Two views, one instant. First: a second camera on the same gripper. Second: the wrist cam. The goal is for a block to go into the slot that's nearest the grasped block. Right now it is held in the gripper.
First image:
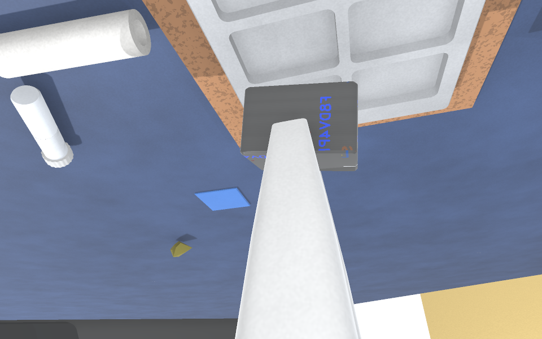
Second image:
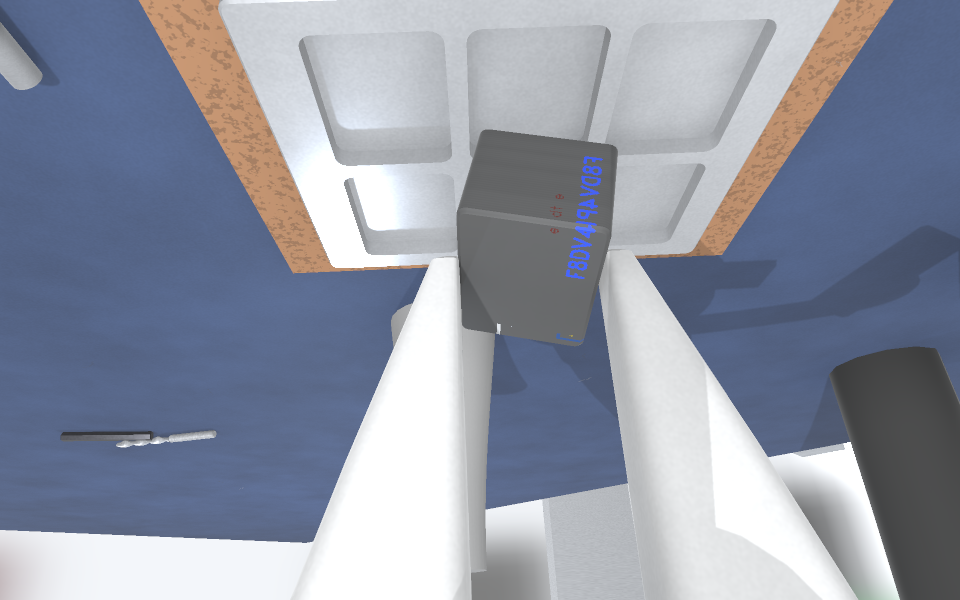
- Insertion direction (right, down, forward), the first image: [-0.05, -0.89, 0.46]
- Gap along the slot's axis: 22.9 mm
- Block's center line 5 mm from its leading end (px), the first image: (304, 114)
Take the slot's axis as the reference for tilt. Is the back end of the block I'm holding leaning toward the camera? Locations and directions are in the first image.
No.
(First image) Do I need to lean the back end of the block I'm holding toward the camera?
Yes.
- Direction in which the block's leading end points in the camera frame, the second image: [0.19, -0.79, 0.59]
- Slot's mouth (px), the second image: (532, 101)
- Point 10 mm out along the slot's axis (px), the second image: (537, 138)
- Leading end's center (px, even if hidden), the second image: (540, 204)
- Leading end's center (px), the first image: (304, 100)
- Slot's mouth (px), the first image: (287, 51)
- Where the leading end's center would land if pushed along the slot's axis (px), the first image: (298, 48)
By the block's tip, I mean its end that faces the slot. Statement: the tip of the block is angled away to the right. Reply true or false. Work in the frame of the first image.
true
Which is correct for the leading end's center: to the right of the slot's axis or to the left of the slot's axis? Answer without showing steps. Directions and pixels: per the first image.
Right
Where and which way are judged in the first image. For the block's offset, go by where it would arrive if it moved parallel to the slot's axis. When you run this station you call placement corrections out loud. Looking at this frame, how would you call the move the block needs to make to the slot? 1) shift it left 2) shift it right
1
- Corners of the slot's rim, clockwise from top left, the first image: (226, 33), (334, 7), (340, 66), (250, 85)
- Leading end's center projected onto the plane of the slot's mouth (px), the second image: (530, 116)
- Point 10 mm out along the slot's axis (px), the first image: (289, 72)
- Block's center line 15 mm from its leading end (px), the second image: (530, 261)
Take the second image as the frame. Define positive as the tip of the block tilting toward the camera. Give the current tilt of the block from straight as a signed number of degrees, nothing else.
-12
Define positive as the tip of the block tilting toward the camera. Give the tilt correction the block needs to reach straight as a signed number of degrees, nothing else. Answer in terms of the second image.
12
